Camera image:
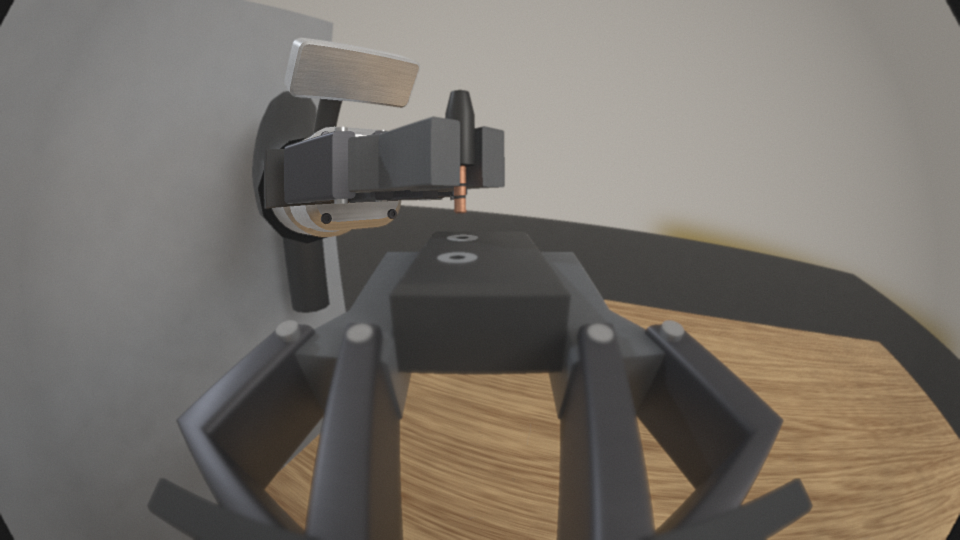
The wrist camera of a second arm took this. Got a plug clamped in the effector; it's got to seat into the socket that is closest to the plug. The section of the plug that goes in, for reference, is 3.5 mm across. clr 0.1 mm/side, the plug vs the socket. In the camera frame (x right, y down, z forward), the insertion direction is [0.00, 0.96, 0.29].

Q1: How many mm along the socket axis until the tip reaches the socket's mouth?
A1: 6.7 mm
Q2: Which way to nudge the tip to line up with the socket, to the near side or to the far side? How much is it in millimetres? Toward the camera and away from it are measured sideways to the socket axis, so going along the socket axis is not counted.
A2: Near side, 3.0 mm
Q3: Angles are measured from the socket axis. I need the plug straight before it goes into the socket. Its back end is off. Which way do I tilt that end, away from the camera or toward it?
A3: Toward the camera.
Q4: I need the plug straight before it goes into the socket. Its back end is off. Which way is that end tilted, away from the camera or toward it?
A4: Away from the camera.
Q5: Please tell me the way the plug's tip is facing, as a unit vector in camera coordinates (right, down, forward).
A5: [0.01, 0.98, 0.20]
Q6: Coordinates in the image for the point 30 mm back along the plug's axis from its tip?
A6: [459, 112]
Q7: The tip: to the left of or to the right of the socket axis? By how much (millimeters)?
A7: Left, 0.5 mm
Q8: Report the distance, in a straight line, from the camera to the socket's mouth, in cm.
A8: 9.6 cm
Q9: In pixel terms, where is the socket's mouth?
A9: [462, 237]
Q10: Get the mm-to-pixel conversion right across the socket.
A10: 3.5
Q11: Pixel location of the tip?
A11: [460, 213]
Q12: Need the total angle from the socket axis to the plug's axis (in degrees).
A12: 5.5°
